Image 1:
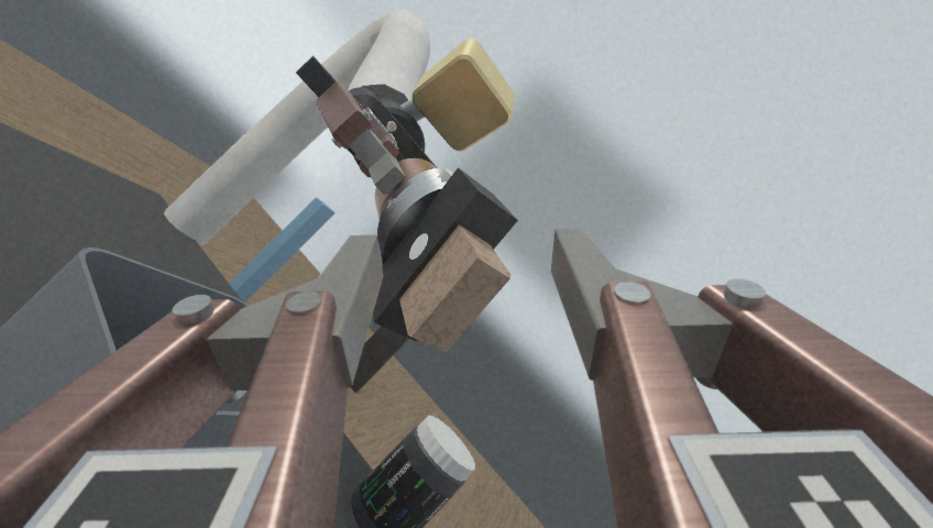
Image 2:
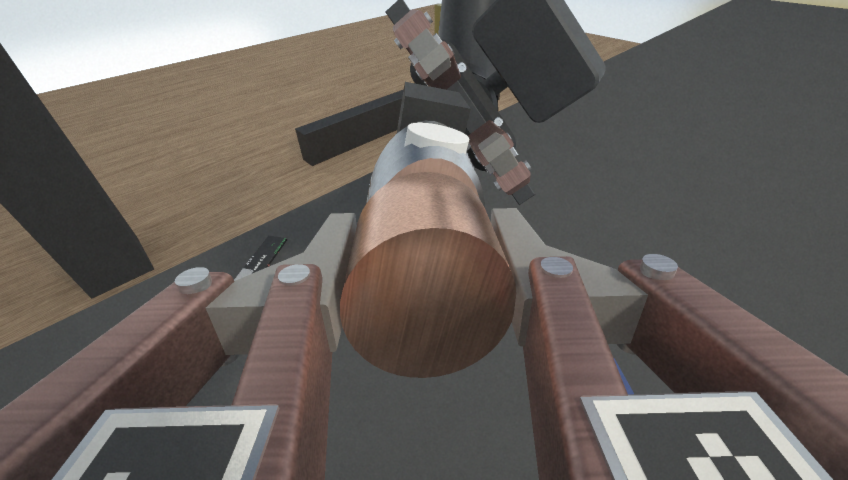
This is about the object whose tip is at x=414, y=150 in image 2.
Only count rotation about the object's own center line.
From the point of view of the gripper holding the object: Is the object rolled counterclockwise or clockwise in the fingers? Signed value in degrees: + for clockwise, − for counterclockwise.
13
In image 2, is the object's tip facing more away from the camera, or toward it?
Away
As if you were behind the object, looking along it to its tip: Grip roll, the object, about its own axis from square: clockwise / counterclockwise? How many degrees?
13 degrees clockwise
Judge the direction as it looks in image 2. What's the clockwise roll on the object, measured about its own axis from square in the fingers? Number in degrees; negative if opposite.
13
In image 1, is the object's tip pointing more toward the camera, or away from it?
Toward
